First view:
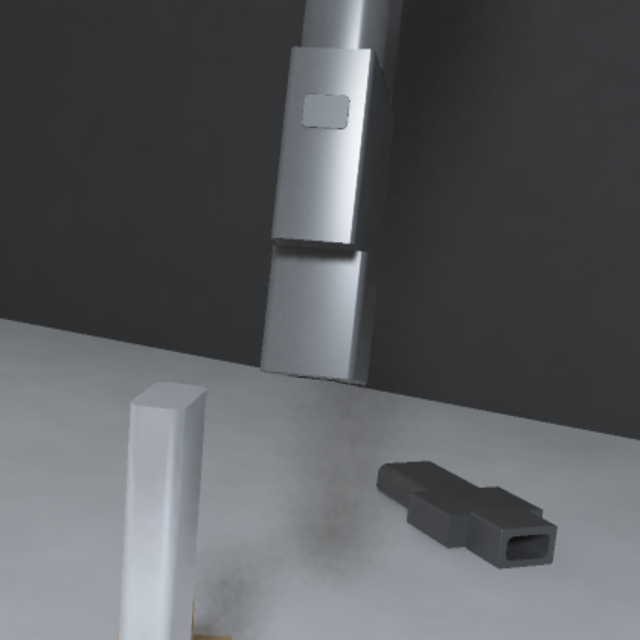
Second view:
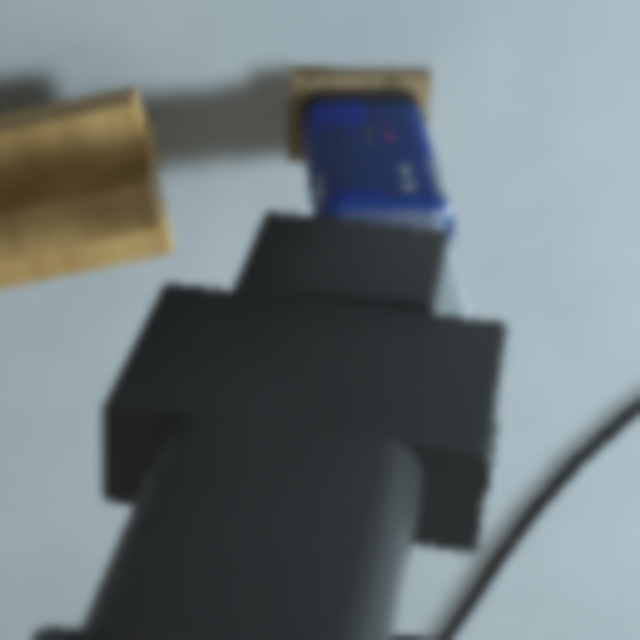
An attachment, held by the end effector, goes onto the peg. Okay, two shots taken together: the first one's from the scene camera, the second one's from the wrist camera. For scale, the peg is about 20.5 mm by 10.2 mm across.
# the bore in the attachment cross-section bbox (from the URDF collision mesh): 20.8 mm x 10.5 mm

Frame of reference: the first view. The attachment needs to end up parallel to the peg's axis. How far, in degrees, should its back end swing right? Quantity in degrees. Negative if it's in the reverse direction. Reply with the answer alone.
-2

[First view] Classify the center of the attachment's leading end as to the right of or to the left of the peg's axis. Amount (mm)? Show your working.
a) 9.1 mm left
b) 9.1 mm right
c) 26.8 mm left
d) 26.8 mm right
Leading end at (315, 378), peg at (169, 395)
Gap along the axis ≈ 3.2 mm
Pushed straight on, it lands at (314, 395)
Its miss has a component of 144.2 px right
Scale that way ≈ 5.38 px/mm
Offset = 144.2 / 5.38 = 26.8 mm
So: d

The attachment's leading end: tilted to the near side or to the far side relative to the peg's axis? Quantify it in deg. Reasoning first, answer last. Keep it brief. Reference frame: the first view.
If it were straight, the attachment would be seen about 78° from end-on
It's seen about 91° from end-on
Its back end leans 91 - 78 = 13° to the far side, so its leading end points to the near side
So: Near side, 13 degrees

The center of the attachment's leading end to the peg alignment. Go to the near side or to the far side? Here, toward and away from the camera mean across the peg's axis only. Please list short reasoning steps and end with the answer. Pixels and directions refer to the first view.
The first view: leading end at (315, 378), peg at (169, 395)
The second view: leading end at (352, 272), peg at (426, 407)
Let g be the gap along the axis, d the offset away from the first view's camera, and s the offset to the right in the first view
s ≈ 26.8 mm
In the first view it looks 4.7 mm out along the axis: 0.97 g + 0.23 d - 0.01 s = 4.7
In the second view it looks -5.9 mm across the axis (right is positive): -1.0 d + 0.09 s = -5.9
Solving: g = 3.2 mm, d = 8.3 mm
So: Near side
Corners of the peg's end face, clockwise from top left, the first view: (126, 404), (158, 381), (209, 386), (182, 410)
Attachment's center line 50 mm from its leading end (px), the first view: (344, 113)
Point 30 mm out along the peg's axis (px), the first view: (179, 230)
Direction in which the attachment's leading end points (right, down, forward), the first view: [-0.11, 0.99, 0.02]
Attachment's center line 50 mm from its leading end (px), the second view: (296, 455)
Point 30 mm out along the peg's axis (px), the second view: (452, 517)
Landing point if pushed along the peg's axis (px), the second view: (351, 262)

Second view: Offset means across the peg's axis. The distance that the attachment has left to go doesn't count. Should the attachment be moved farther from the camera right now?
Yes

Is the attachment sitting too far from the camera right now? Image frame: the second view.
No
